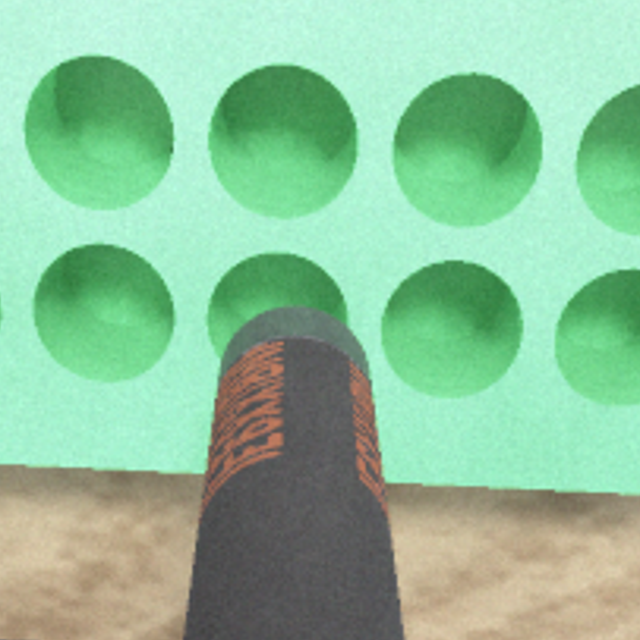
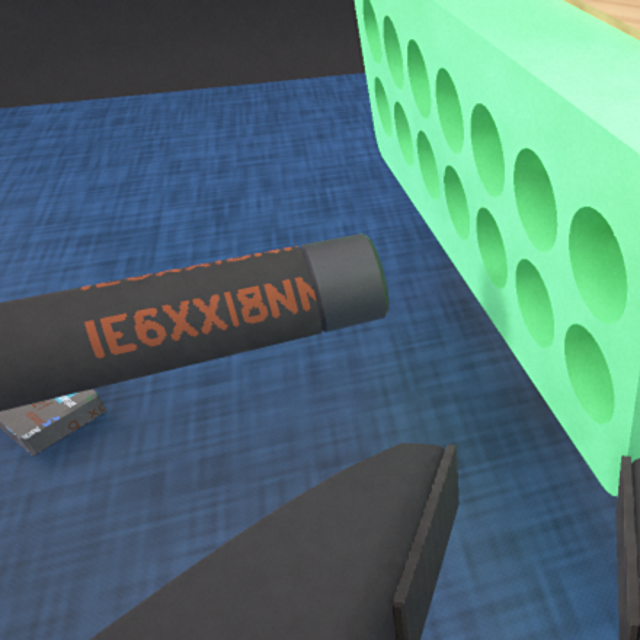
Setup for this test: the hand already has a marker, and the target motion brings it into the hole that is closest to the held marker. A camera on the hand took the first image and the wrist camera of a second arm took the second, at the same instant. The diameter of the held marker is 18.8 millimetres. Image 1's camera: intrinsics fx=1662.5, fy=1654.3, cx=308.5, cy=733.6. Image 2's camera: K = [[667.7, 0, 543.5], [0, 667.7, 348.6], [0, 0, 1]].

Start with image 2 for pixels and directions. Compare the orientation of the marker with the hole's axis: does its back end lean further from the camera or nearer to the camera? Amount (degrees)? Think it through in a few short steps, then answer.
If it were straight, the marker would be seen about 82° from end-on
It's seen about 79° from end-on
Its back end leans 82 - 79 = 3° nearer to the camera, so its leading end points further from the camera
Final answer: nearer, 3°
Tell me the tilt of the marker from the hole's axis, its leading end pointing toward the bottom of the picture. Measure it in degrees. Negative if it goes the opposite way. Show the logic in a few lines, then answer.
Leading end at x=376, y=275
50 mm back along its center line: x=116, y=332
If it were straight, that would be at x=120, y=336
The difference has a component of 5.1 px toward the top of the picture
At about 5.34 px/mm, that's 5.1 / 5.34 = 1.0 mm
Its back end leans asin(1.0 / 50) = 1° that way, so its leading end points toward the bottom of the picture
Final answer: +1
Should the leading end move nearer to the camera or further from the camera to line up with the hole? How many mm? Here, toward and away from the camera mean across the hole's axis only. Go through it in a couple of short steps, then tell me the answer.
Image 2: leading end at x=376, y=275, hole at x=491, y=248
Image 1: leading end at x=294, y=378, hole at x=277, y=322
Let g be the gap along the axis, d the offset away from image 2's camera, and s the offset downward in image 2
s ≈ -0.1 mm
In image 2 it looks 25.6 mm out along the axis: 0.95 g + 0.3 d = 25.6
In image 1 it looks 3.0 mm across the axis (right is positive): -0.77 d + 0.64 s = 3.0
Solving: g = 28.2 mm, d = -4.0 mm
Final answer: further, 4.0 mm
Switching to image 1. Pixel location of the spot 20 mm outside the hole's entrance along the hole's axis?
x=271, y=372
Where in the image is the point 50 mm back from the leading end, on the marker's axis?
x=294, y=535
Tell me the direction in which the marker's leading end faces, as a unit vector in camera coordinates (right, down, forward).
[-0.01, -0.49, 0.87]
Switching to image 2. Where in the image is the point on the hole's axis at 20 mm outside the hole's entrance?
x=409, y=268
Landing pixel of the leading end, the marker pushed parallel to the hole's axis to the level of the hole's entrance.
x=496, y=247
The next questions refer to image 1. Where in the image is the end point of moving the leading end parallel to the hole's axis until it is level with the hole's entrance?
x=301, y=308
